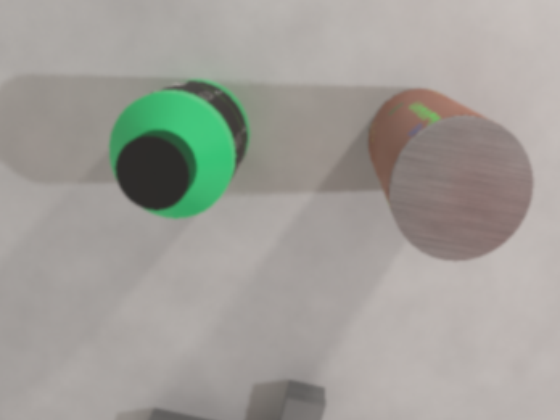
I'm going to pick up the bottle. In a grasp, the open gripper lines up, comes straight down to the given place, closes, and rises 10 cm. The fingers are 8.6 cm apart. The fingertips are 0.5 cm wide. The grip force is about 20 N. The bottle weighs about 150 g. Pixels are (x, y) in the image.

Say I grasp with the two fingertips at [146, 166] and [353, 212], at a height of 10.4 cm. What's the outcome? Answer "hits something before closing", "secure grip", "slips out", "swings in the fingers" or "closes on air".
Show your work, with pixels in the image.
Way in: a finger hits the bottle at [132, 168].
Answer: hits something before closing
